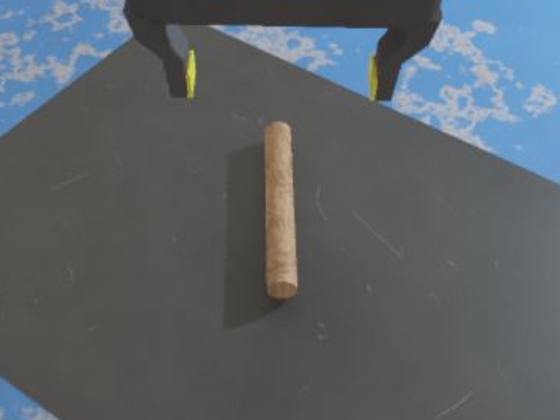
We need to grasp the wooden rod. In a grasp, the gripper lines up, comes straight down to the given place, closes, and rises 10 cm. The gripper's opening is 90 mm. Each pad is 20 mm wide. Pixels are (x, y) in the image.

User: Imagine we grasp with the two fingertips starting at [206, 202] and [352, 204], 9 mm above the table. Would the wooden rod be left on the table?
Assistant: No
